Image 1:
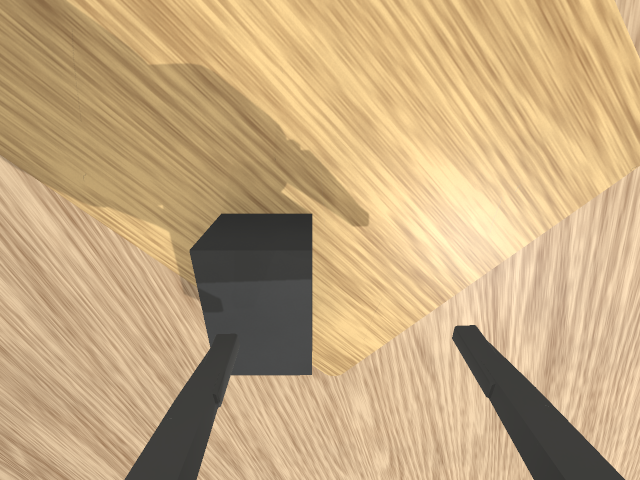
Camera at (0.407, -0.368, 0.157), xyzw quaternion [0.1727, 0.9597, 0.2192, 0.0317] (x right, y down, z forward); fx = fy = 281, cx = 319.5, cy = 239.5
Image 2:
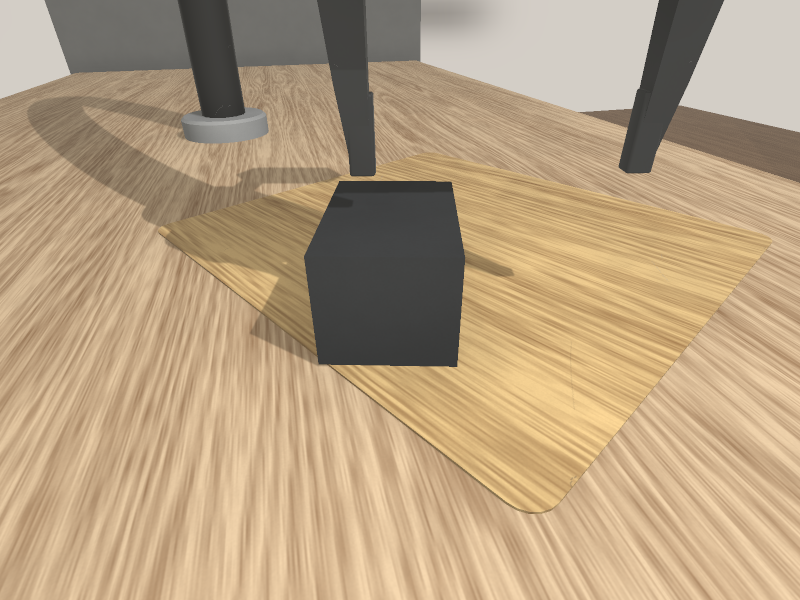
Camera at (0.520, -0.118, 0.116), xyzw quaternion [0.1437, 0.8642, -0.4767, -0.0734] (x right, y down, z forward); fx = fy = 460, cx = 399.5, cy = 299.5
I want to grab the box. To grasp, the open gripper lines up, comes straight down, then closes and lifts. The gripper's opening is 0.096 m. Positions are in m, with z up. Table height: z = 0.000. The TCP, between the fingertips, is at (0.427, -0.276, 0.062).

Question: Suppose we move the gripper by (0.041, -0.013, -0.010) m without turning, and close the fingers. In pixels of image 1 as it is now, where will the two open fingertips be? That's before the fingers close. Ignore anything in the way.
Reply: (154, 328) and (354, 321)

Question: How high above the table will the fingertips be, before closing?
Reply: 0.053 m

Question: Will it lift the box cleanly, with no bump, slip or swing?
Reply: No.

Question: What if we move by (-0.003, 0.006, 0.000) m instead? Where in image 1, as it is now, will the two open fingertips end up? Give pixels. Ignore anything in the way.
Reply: (251, 347) and (461, 339)

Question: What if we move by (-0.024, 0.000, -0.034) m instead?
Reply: (293, 281) and (468, 274)

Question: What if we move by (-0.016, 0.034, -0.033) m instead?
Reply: (303, 329) and (463, 324)

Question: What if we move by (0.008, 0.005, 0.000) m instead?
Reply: (228, 352) and (436, 345)

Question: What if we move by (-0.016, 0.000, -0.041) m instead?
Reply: (281, 278) and (448, 272)

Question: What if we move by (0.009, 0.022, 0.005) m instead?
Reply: (240, 384) and (445, 377)

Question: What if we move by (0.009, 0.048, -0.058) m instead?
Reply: (279, 329) and (414, 324)

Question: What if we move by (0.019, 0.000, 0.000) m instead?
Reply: (201, 351) and (410, 343)
